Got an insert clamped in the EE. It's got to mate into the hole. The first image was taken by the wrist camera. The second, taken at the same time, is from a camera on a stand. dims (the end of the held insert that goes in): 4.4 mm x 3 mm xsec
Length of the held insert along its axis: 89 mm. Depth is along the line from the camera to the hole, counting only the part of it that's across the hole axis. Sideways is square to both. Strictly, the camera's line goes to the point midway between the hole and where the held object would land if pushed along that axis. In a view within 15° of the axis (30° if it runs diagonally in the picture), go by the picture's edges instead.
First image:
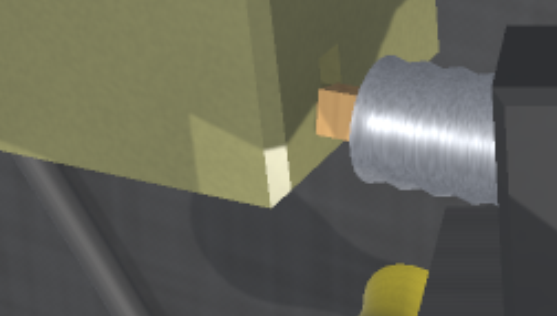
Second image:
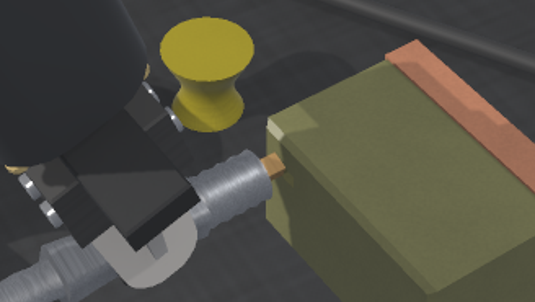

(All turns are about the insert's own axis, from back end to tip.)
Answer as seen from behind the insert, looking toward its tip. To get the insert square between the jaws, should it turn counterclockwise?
yes

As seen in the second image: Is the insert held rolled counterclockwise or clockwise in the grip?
clockwise

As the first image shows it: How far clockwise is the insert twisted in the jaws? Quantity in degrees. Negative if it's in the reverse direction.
16.4
